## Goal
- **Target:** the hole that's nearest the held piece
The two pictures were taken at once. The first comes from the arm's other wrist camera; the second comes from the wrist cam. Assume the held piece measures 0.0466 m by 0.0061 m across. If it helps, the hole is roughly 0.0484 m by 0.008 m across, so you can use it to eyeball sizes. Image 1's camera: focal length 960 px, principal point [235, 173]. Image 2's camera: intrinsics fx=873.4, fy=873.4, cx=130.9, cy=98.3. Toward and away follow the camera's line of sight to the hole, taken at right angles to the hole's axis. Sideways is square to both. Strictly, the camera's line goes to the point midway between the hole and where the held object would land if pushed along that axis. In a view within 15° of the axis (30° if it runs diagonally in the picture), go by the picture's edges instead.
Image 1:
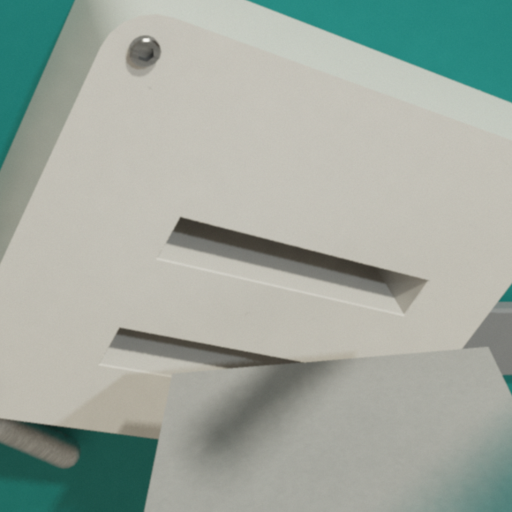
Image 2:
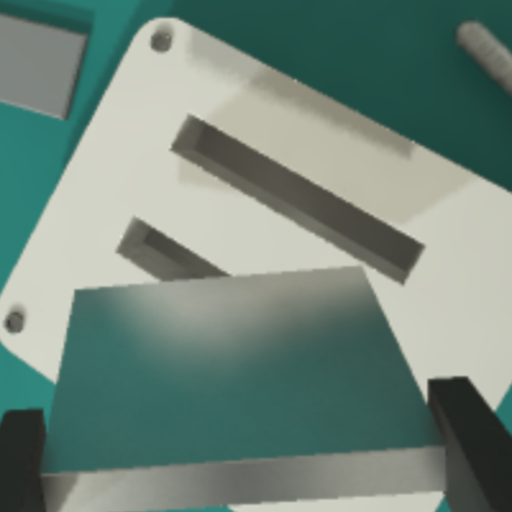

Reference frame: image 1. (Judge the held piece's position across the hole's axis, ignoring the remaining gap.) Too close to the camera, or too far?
Too far.

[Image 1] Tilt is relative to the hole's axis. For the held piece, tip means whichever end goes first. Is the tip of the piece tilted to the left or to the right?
The tip is tilted to the right.

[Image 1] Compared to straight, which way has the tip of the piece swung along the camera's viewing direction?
Away from the camera

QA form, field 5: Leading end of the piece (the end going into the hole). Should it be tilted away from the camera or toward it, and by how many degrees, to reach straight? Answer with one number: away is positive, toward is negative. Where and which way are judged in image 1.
-24°

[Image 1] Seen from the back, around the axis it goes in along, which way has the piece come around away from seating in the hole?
Counterclockwise

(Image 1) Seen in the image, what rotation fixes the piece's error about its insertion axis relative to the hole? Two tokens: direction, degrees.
clockwise 32

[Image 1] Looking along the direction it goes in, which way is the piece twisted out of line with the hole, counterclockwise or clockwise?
It's twisted 32° counterclockwise out of line.

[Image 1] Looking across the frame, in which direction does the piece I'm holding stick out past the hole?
To the left.

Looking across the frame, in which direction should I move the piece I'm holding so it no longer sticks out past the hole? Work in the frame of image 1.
To the right.
